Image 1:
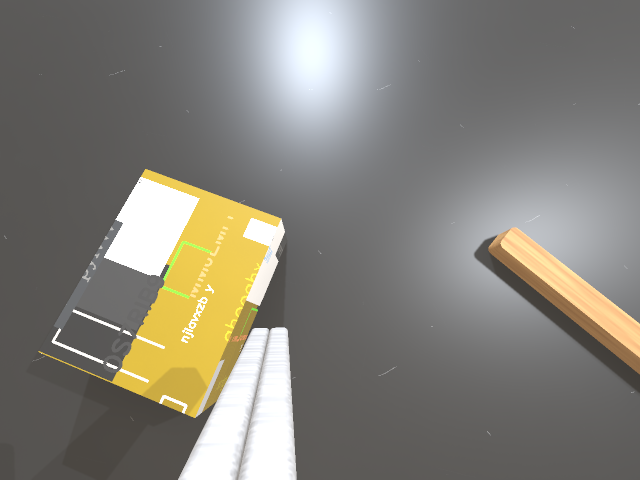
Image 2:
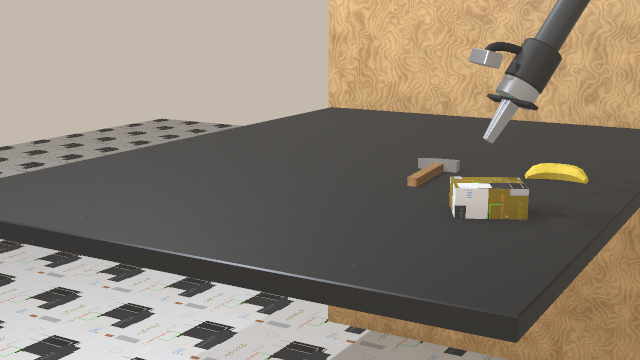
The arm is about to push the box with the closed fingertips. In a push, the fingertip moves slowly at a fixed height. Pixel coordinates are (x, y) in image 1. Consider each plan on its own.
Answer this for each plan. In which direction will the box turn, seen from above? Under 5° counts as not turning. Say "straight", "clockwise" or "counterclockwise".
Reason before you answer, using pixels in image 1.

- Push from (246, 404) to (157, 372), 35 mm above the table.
Center of mass: (184, 286)
Looking along the push, its line passes 45 mm left of the center of mass.
Pushing on the left turns it clockwise.
Answer: clockwise

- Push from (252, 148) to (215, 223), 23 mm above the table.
Center of mass: (184, 286)
The line of the push goes through the center of mass.
That leaves almost no lever to turn it.
Answer: straight

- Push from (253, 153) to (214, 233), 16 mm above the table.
Center of mass: (184, 286)
Looking along the push, its line passes 1 mm right of the center of mass.
That leaves almost no lever to turn it.
Answer: straight
